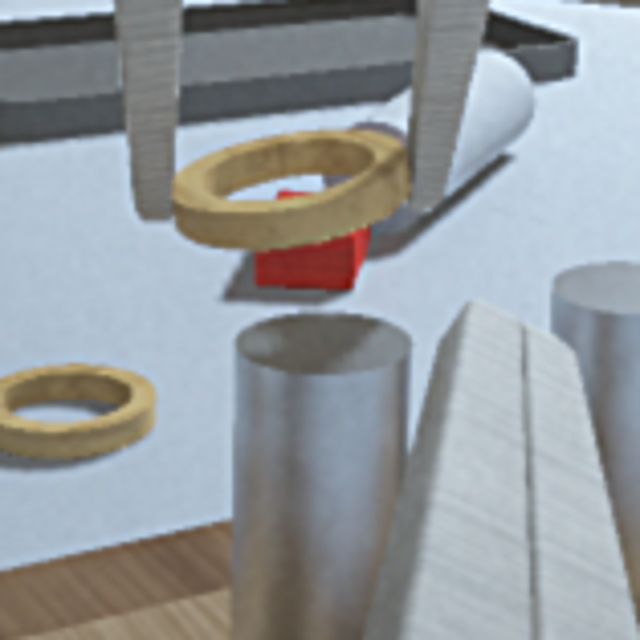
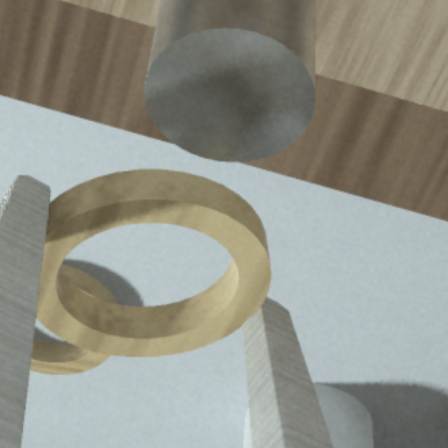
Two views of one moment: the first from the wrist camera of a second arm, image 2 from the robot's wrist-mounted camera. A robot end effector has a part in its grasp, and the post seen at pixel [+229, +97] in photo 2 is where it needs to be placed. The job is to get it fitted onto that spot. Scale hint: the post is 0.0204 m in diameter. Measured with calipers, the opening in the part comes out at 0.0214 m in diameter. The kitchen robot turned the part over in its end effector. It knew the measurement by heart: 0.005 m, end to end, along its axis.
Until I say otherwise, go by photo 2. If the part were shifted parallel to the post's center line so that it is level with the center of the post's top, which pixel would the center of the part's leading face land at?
(155, 188)

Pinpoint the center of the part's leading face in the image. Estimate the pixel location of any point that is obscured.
(145, 251)

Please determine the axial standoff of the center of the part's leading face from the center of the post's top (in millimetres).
11.0

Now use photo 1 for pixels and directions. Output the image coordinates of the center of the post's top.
(324, 341)

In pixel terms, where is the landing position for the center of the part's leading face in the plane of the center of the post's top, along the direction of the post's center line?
(291, 291)

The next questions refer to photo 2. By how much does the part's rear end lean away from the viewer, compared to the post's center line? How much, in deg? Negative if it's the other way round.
4

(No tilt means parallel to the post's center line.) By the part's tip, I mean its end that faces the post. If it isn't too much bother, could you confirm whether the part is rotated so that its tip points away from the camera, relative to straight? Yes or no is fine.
No

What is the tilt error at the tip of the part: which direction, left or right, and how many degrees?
Left, 9°

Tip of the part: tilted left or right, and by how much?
Left by 9°

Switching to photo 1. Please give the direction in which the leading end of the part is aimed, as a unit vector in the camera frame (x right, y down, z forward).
[0.12, 0.97, 0.23]

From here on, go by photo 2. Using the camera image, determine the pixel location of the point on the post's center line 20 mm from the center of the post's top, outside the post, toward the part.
(217, 216)

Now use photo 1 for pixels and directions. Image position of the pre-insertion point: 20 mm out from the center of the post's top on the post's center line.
(328, 173)

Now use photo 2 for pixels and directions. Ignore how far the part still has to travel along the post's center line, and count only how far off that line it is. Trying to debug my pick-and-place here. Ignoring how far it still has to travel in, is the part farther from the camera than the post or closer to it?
Farther

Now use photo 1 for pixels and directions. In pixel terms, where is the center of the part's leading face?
(293, 205)

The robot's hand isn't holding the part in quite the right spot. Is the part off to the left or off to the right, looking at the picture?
It's off to the left.

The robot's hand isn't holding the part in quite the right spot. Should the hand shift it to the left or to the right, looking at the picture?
It should shift it to the right.
